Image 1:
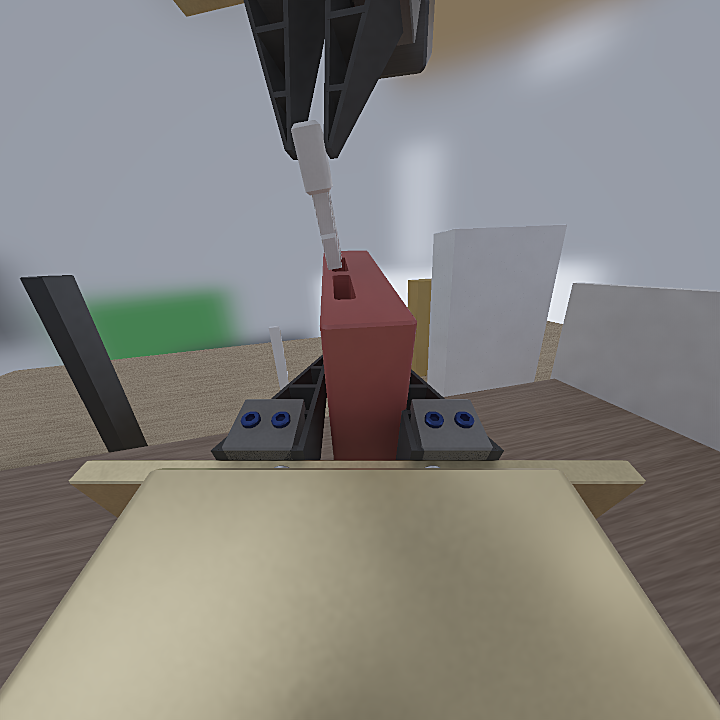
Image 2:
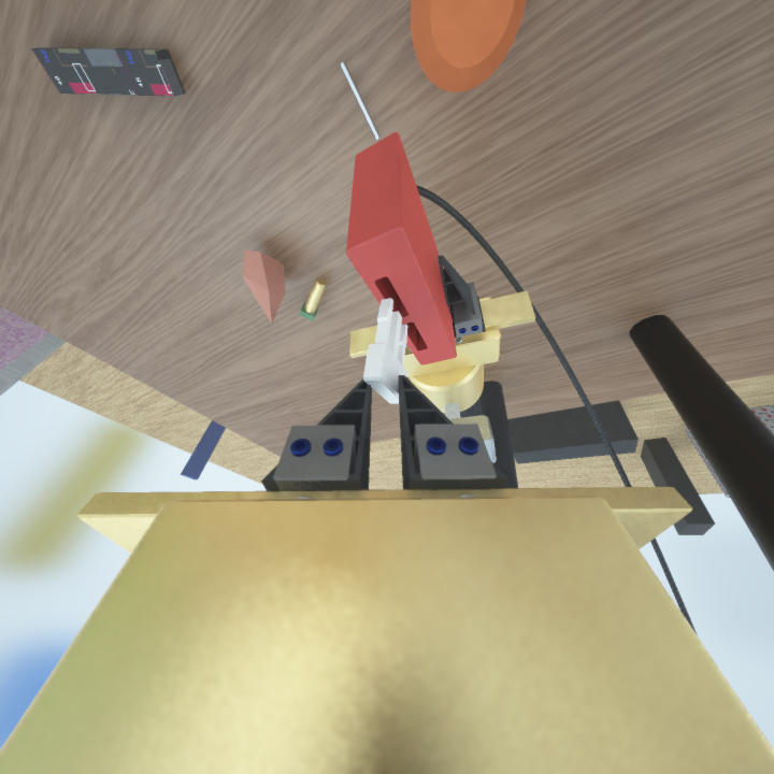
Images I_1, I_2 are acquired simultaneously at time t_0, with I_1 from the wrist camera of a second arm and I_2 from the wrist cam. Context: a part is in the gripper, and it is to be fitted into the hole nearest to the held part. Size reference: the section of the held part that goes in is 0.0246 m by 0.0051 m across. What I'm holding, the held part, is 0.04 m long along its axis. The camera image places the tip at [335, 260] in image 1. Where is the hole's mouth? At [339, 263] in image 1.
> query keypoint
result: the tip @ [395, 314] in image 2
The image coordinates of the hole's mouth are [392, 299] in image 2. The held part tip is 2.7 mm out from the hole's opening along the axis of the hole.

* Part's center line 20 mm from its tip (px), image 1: [323, 203]
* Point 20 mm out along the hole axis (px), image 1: [336, 209]
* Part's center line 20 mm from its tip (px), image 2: [390, 351]
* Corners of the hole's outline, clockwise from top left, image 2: [373, 281], [387, 275], [409, 315], [397, 319]
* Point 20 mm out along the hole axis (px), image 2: [393, 335]
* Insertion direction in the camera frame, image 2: [0.00, -0.89, 0.45]
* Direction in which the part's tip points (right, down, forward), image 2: [0.12, -0.92, 0.36]
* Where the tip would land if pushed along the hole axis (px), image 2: [395, 309]
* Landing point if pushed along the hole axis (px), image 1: [335, 267]

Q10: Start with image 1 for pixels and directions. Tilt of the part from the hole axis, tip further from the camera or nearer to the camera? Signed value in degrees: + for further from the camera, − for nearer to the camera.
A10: +2

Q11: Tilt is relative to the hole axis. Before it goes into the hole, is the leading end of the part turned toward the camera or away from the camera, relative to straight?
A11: away

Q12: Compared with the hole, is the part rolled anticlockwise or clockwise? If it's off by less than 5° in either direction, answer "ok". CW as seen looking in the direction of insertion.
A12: ok

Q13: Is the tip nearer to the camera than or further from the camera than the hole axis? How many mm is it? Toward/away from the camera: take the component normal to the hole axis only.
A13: Nearer, 6.6 mm

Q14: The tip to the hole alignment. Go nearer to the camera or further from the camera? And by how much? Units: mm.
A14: Further, 6.6 mm

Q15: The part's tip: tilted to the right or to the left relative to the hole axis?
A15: Right

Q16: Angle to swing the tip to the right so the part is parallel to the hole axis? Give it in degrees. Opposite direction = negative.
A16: -8

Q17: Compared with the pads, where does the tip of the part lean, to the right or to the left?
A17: Right

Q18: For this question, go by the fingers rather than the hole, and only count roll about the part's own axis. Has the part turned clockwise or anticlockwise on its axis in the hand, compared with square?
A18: Anticlockwise

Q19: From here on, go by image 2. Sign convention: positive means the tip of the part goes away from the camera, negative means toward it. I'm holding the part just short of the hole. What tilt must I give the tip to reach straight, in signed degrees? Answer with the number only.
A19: 5

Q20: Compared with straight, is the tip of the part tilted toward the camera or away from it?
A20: The tip is tilted 5° toward the camera.
